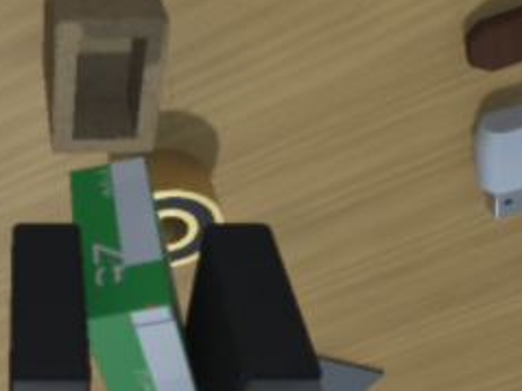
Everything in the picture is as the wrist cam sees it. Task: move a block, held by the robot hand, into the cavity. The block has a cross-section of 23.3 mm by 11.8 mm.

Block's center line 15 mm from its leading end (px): (133, 296)
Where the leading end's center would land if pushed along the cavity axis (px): (102, 119)
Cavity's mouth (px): (108, 91)

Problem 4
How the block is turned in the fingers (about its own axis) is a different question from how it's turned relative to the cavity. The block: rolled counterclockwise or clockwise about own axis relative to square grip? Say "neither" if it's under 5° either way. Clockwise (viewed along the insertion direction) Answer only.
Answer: Counterclockwise

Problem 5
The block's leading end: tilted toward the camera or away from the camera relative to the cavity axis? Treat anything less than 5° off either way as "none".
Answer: none

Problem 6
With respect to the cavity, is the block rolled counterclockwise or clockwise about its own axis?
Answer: Counterclockwise

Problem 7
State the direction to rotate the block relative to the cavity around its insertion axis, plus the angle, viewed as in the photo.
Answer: clockwise, 16°

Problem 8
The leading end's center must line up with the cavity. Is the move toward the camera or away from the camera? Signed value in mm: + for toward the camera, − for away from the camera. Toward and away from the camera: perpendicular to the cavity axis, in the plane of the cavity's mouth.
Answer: 6.6

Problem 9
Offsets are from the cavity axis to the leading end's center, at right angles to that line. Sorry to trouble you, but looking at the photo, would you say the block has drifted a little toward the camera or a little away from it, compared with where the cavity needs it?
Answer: away

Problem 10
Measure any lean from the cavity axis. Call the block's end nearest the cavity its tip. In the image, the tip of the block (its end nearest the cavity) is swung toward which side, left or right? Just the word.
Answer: right

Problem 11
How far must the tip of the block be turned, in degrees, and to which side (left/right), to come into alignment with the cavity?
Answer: 3 degrees, left
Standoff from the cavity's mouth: 21.9 mm

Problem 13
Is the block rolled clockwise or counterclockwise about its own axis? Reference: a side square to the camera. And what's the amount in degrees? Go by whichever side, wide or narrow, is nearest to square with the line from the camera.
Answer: 6° counterclockwise
